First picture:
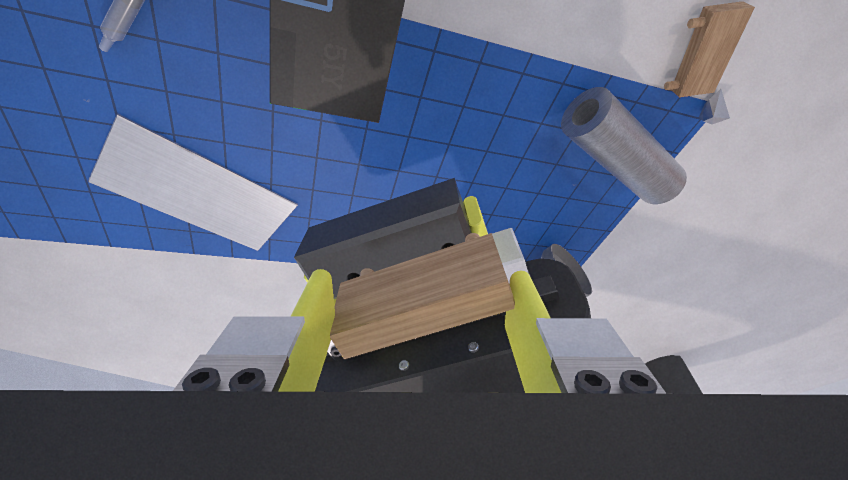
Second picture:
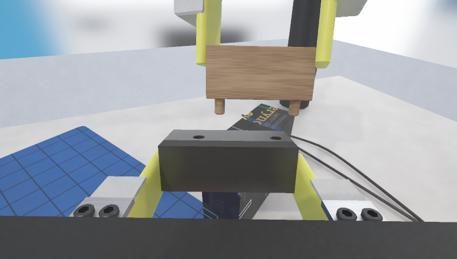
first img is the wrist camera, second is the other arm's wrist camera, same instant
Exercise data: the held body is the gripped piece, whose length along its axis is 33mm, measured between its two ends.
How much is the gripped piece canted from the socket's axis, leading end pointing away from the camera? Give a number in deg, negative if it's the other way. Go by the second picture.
1

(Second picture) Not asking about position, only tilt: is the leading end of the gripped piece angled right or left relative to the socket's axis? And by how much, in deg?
left, 1°

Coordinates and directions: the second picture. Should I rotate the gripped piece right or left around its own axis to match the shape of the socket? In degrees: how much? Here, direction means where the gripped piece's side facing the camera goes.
left, 1°

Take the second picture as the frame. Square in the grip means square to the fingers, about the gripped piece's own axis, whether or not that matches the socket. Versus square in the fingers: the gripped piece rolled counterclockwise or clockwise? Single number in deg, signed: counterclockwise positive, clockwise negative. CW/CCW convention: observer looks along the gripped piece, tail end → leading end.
21

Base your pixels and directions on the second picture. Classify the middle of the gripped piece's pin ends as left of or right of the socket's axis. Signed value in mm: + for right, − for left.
9.4

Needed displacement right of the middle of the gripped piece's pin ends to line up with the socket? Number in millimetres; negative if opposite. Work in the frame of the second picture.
-9.4

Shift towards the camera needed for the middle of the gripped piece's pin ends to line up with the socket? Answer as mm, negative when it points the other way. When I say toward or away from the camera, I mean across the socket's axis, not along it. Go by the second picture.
8.1

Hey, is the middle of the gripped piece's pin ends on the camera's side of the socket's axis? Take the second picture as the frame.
no
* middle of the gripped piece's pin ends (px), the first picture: (419, 256)
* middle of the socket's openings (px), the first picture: (400, 264)
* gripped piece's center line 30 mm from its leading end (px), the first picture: (420, 315)
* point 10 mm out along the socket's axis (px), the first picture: (399, 280)
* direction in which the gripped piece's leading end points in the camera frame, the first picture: [-0.02, -0.51, 0.86]
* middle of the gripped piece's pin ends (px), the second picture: (256, 114)
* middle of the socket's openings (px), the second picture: (237, 137)
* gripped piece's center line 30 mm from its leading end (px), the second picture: (260, 53)
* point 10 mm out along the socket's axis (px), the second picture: (237, 117)
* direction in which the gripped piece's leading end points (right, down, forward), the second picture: [-0.02, 0.96, 0.27]
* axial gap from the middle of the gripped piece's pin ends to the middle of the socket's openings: 10.3 mm
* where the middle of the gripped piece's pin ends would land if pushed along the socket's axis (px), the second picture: (255, 133)
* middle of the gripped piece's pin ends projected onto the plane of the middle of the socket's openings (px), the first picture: (419, 241)
